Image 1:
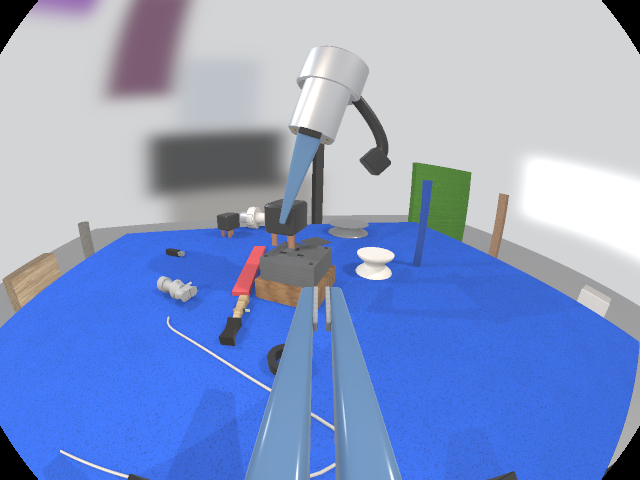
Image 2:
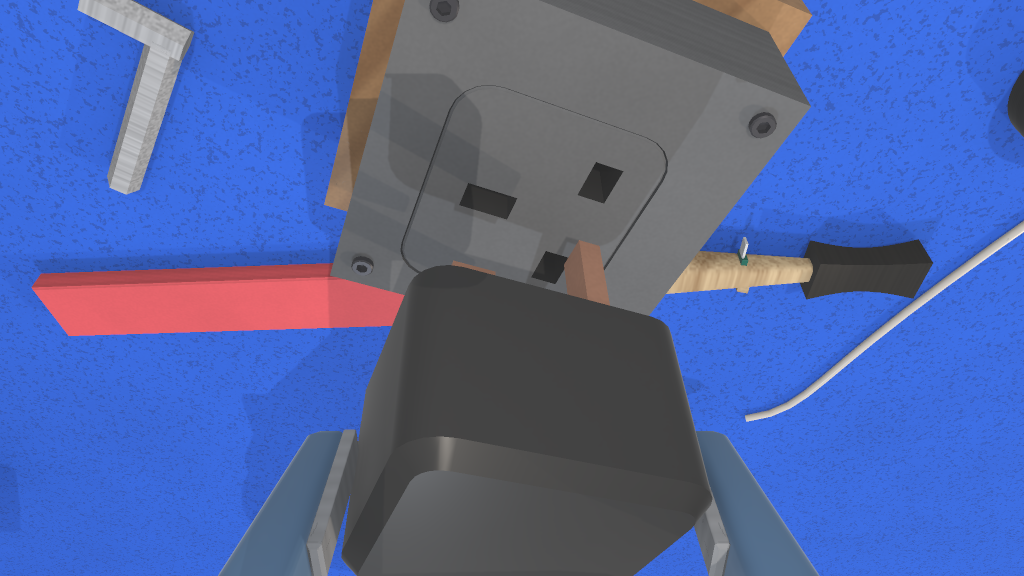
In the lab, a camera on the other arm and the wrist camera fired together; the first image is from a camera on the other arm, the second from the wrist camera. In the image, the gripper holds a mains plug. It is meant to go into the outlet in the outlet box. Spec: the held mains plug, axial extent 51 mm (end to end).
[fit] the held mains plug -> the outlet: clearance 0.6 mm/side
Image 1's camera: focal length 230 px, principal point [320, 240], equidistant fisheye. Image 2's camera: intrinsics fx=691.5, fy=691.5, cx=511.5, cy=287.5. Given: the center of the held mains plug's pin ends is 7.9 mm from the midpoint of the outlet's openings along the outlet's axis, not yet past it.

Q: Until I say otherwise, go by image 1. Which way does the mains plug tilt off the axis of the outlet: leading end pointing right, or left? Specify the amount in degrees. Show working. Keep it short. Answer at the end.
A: Leading end at [287, 244]
20 mm back along its center line: [286, 228]
If it were straight, that would be at [286, 228]
The difference has a component of 0.1 px left
At about 0.85 px/mm, that's 0.1 / 0.85 = 0.1 mm
Its tail end leans asin(0.1 / 20) = 0° that way
Final answer: 0 degrees

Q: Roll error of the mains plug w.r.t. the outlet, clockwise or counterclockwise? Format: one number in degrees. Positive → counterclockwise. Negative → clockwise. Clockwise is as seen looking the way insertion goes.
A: -1

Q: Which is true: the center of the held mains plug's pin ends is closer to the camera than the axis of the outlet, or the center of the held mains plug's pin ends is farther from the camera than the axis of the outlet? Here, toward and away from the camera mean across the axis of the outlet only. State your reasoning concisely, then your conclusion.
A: Image 1: leading end at [287, 244], outlet at [295, 251]
Image 2: leading end at [509, 281], outlet at [526, 213]
Let g be the gap along the axis, d the offset away from image 1's camera, and s the offset to the right in image 1
s ≈ -9.5 mm
In image 1 it looks 8.7 mm out along the axis: 0.94 g + 0.35 d + 0.01 s = 8.7
In image 2 it looks -3.4 mm across the axis (right is positive): -1.0 d - 0.06 s = -3.4
Solving: g = 7.9 mm, d = 4.0 mm
Final answer: Farther

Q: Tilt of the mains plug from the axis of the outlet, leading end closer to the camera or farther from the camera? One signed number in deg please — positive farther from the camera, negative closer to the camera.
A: +2

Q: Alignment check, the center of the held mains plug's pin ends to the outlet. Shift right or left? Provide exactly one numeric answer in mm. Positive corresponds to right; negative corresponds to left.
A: +9.5
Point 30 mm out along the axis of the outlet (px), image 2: [527, 338]
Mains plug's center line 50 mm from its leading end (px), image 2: [518, 543]
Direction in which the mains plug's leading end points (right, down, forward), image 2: [-0.03, -0.71, 0.70]
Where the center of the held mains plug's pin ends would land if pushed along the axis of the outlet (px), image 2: [509, 253]
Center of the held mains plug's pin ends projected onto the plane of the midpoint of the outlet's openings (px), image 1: [287, 250]
